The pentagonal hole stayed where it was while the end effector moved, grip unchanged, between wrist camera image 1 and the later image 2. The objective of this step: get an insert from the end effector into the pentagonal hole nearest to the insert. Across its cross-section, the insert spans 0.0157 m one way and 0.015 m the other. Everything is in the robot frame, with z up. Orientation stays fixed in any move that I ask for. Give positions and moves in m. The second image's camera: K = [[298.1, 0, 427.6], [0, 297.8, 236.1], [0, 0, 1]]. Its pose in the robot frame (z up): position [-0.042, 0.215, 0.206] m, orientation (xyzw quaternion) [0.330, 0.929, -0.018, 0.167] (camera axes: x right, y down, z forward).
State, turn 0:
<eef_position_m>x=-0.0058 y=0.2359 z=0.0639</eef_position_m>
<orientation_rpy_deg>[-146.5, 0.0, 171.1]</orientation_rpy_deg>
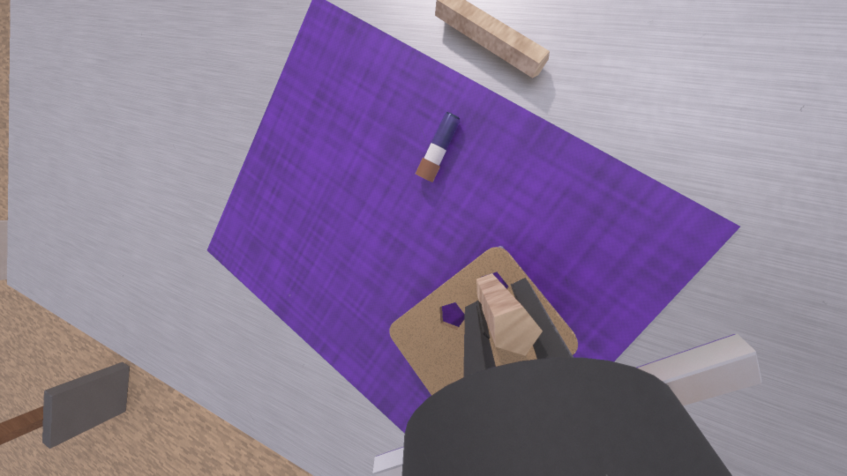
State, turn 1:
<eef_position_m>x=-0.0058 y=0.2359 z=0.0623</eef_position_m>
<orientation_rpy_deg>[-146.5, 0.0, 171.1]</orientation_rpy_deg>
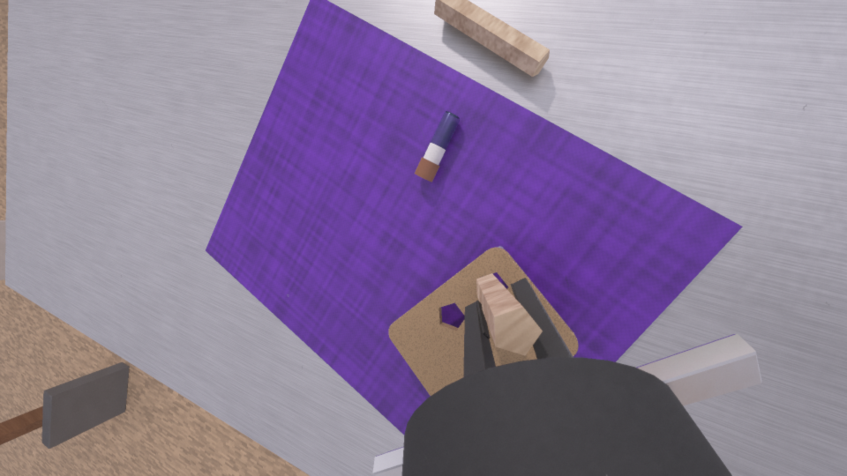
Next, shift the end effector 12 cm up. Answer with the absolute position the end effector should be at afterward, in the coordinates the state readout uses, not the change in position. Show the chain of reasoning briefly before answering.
Now at x=-0.0058 y=0.2359 z=0.0623
Move by x=0.0000 y=0.0000 z=0.1200
x: -0.0058 + 0.0000 = -0.0058
y: 0.2359 + 0.0000 = 0.2359
z: 0.0623 + 0.1200 = 0.1823
Final answer: x=-0.0058 y=0.2359 z=0.1823

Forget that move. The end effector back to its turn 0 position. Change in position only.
x=0.0000 y=0.0000 z=0.0016
